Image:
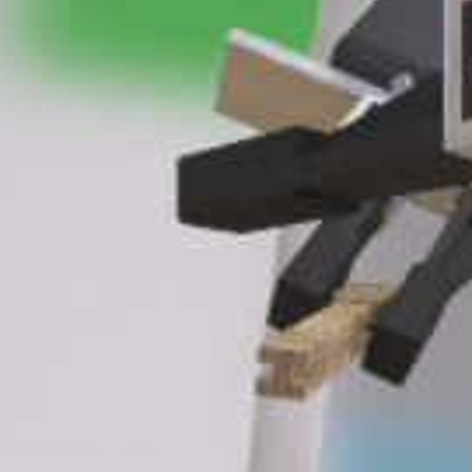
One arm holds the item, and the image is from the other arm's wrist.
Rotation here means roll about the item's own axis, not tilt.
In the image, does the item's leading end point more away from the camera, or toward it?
Toward
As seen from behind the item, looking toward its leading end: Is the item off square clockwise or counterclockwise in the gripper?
Clockwise
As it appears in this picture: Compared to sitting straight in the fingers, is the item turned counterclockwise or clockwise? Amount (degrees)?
19° counterclockwise
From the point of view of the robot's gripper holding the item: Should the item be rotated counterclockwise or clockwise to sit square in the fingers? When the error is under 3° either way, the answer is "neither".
Counterclockwise
